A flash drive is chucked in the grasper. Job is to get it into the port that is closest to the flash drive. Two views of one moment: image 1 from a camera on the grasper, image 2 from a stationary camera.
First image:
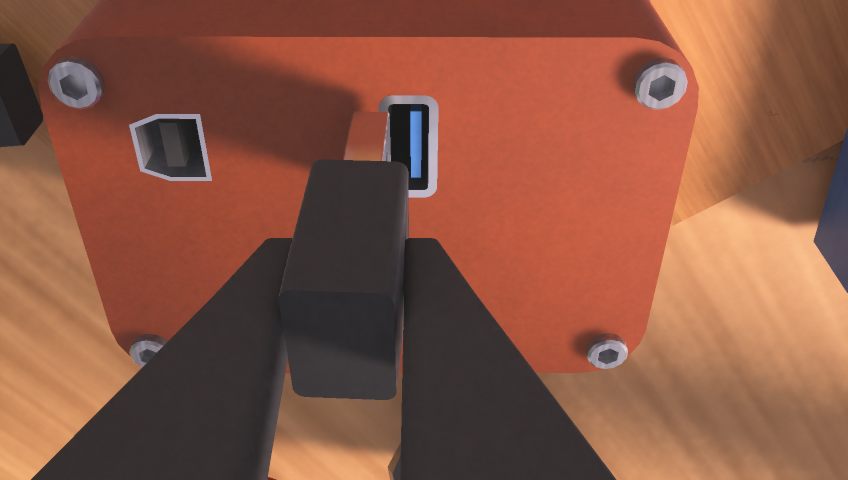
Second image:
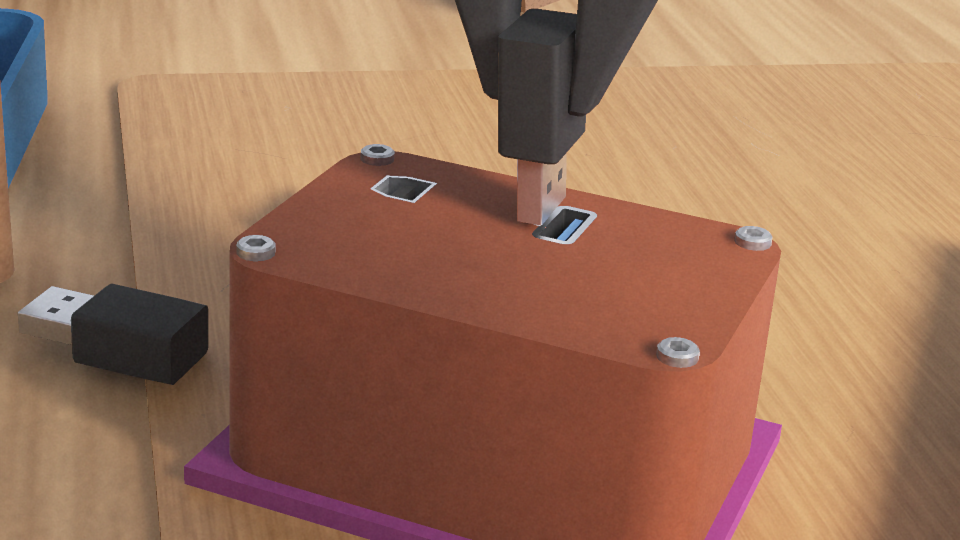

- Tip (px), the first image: (372, 152)
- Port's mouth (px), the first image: (408, 148)
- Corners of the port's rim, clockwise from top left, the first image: (388, 104), (429, 104), (428, 189), (390, 189)
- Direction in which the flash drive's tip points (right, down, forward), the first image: [0.04, -0.65, 0.76]
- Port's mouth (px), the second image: (565, 224)
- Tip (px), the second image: (541, 209)
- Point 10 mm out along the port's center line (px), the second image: (570, 169)
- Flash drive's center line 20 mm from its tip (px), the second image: (542, 99)
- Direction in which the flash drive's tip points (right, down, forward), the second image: [0.01, 0.88, 0.47]
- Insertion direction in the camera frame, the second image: [-0.06, 0.90, 0.44]
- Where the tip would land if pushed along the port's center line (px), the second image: (540, 218)
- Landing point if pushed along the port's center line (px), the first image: (373, 145)
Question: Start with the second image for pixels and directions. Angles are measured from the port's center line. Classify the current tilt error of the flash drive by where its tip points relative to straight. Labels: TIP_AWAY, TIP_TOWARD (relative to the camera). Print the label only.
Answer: TIP_AWAY
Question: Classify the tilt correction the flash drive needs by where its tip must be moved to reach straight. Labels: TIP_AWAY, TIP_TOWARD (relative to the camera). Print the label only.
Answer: TIP_TOWARD
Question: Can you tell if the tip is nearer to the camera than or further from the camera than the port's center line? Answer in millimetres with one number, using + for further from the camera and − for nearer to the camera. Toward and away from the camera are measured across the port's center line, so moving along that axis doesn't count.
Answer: 1.8
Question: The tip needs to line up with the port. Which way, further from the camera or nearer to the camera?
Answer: Nearer
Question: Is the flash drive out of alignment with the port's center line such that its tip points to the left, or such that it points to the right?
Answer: Right
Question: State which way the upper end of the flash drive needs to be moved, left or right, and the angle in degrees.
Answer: Right, 4 degrees
